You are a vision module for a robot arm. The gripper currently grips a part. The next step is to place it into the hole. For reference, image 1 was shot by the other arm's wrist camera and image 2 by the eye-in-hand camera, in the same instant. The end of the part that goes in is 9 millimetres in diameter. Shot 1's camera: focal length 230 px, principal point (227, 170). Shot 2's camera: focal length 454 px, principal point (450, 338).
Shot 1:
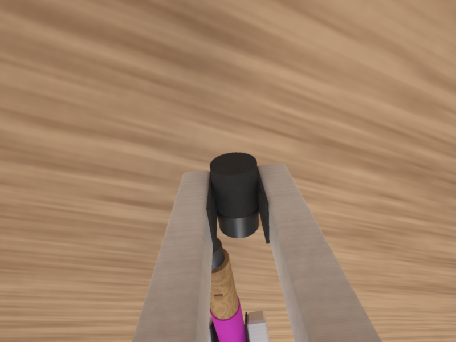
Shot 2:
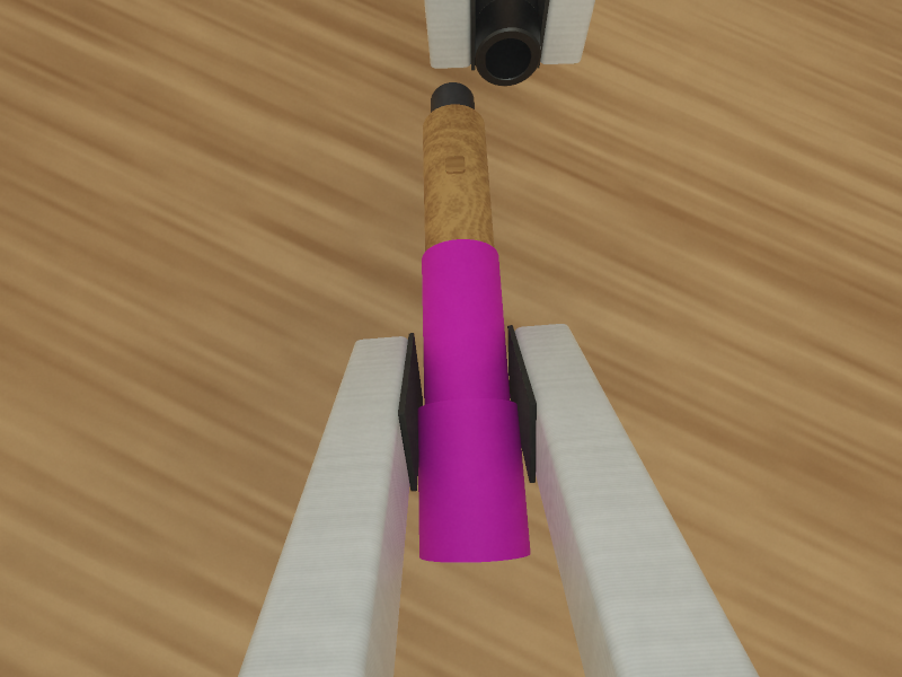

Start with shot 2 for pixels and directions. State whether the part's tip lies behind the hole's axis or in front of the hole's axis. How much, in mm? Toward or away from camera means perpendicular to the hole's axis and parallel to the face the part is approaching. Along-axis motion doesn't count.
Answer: 0 mm

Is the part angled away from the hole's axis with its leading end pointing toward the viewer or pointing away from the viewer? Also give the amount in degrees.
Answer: 1.5° away

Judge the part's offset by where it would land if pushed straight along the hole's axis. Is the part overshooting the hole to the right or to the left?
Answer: left

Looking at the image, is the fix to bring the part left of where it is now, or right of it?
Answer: The fix is to bring it right.
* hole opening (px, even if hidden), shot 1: (239, 223)
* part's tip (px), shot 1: (209, 244)
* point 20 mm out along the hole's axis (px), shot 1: (243, 262)
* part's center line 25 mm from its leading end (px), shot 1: (220, 287)
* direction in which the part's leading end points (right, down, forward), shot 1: [-0.14, -0.87, -0.48]
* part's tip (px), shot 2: (452, 100)
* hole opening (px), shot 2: (507, 60)
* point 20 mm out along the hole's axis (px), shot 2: (511, 138)
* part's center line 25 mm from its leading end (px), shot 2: (457, 202)
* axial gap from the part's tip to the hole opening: 9 mm
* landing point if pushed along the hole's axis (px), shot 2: (452, 64)
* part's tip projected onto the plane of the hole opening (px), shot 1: (205, 225)
